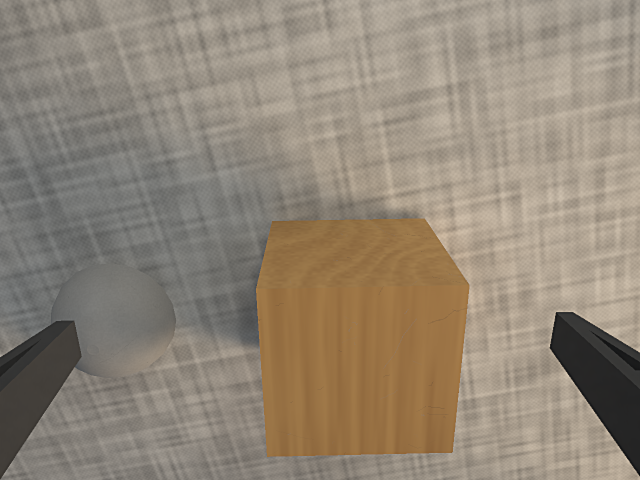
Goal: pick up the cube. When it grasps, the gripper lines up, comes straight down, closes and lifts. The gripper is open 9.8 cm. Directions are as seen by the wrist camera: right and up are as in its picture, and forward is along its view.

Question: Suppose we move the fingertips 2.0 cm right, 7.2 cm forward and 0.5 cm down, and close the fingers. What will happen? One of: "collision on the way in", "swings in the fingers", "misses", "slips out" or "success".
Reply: success
